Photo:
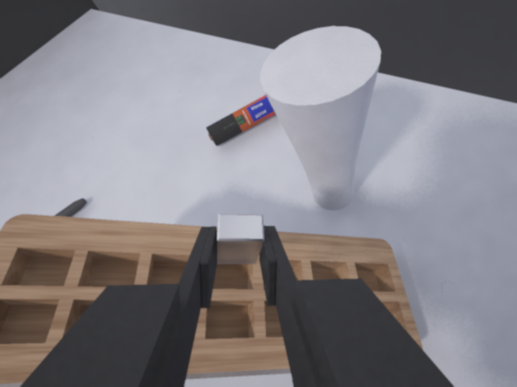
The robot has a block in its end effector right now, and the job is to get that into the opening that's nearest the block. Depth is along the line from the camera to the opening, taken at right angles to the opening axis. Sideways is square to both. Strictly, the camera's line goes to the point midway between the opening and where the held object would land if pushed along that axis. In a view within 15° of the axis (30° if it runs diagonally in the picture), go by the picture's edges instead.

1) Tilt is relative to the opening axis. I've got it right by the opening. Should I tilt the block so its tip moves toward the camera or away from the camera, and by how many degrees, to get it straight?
Tip toward the camera, 4°
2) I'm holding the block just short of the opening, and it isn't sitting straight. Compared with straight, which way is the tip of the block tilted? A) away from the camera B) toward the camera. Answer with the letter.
A
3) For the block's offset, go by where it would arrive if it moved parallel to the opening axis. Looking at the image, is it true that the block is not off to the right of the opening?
Yes
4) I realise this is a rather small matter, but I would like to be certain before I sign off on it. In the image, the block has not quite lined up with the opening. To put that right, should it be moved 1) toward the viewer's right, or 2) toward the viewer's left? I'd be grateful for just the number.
1
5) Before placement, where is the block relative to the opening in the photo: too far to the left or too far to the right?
It's too far to the left.
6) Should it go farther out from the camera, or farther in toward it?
Farther in toward the camera, 3.5 mm.
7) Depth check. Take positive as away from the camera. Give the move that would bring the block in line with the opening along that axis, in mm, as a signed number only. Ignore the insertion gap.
-3.5
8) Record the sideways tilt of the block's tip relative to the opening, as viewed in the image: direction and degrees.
Right, 6°
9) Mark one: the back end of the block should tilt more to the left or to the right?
right
